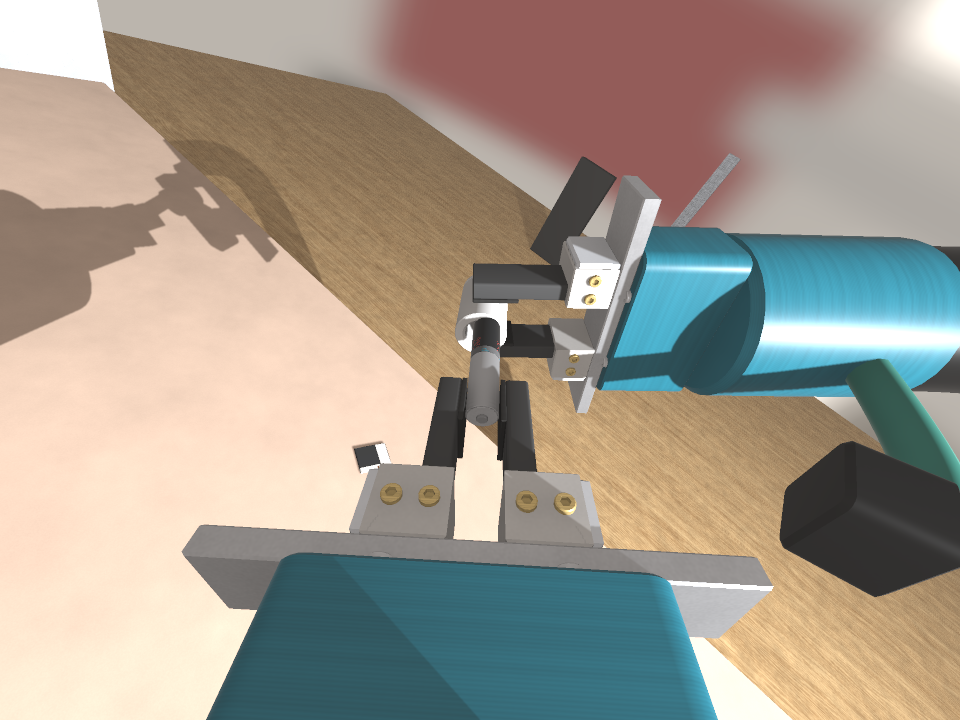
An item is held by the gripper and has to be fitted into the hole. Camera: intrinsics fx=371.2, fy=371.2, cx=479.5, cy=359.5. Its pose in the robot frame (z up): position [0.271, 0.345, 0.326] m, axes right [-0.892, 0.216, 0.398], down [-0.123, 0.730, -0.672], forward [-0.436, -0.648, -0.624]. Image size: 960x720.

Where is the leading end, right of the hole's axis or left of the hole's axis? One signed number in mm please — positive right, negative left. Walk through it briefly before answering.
Leading end at (486, 327), hole at (480, 335)
Gap along the axis ≈ 0.3 mm
Pushed straight in, it lands at (486, 326)
Its miss has a component of 5.4 px right
Scale that way ≈ 2.51 px/mm
Offset = 5.4 / 2.51 = 2.2 mm
Answer: 2.2

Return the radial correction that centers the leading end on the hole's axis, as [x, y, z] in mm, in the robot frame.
[0.5, -0.3, -4.9]

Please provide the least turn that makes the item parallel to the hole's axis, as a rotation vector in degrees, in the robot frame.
[1, 0, -2]

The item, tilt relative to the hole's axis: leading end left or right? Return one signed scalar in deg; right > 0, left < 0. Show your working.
Leading end at (486, 327)
30 mm back along its center line: (483, 383)
If it were straight, that would be at (481, 381)
The difference has a component of 2.4 px right
At about 2.99 px/mm, that's 2.4 / 2.99 = 0.8 mm
Its rear end leans asin(0.8 / 30) = 2° that way, so its leading end points left
Answer: -2

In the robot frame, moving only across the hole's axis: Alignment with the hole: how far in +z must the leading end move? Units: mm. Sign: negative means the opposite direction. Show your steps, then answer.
Move right ≈ -2.2 mm, along [-0.90, 0.29, 0.33]
Move away from the camera ≈ 4.4 mm, along [-0.32, 0.08, -0.94]
z: -2.2 × 0.33 + 4.4 × -0.94 = -4.9 mm
Answer: -4.9

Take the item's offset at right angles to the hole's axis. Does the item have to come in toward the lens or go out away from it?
out
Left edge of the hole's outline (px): (464, 333)
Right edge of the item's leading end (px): (499, 328)
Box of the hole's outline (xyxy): [465, 322, 496, 347]
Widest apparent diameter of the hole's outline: 31 px
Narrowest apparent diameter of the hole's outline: 24 px
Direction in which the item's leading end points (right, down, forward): [0.05, -0.69, 0.72]
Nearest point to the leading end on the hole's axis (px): (480, 335)
